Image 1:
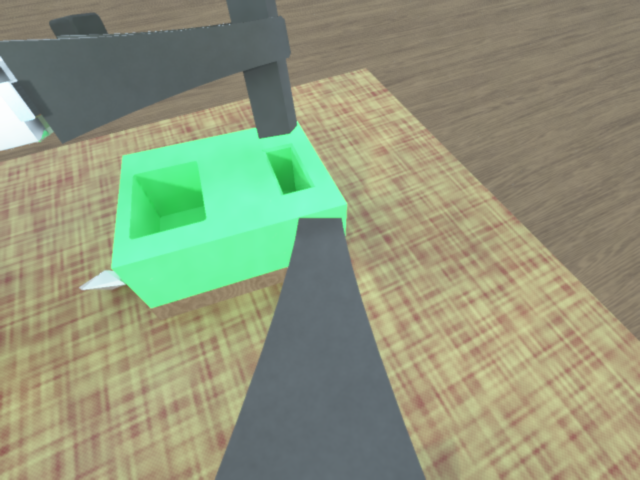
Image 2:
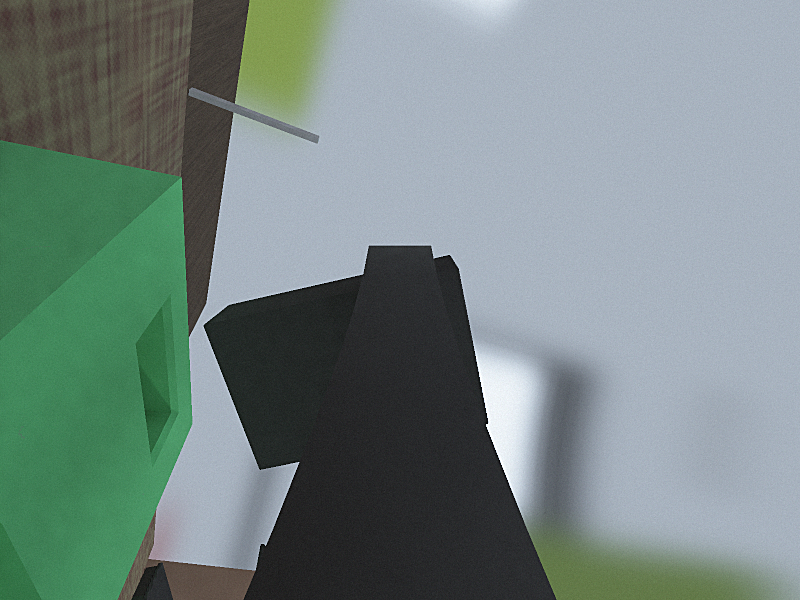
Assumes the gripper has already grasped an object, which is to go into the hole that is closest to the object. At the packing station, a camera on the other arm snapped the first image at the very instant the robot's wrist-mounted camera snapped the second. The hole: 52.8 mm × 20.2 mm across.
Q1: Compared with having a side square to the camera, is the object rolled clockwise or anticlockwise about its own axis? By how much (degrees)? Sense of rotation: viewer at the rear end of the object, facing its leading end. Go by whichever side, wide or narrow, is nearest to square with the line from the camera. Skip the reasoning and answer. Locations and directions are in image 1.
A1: 9° clockwise

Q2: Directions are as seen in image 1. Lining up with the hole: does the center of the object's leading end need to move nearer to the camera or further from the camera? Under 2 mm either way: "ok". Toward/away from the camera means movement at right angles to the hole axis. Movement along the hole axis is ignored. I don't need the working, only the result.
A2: nearer

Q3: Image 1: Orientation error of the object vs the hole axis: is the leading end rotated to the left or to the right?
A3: right

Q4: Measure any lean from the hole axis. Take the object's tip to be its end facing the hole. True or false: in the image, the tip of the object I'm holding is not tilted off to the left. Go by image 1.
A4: True

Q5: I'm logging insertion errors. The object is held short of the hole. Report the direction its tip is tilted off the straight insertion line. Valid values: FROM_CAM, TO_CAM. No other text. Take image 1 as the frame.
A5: TO_CAM

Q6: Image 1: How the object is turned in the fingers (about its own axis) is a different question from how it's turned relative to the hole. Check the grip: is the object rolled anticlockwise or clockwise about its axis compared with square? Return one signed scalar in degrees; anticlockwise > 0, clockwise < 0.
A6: -19

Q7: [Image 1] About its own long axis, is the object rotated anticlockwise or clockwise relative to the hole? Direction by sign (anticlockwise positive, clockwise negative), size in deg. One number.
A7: -18
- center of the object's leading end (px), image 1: (280, 131)
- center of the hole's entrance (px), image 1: (287, 167)
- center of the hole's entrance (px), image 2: (161, 384)
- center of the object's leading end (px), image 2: (243, 386)
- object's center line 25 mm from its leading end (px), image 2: (315, 371)
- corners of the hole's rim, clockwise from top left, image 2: (168, 302), (176, 413), (154, 459), (139, 344)
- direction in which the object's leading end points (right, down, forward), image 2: [-0.97, 0.22, 0.06]
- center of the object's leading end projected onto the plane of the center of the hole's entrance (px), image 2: (159, 376)
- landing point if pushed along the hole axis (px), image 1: (284, 163)

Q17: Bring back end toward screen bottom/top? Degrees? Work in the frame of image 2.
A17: Toward screen bottom, 18°

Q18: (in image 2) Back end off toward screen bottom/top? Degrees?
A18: Toward screen top, 18°
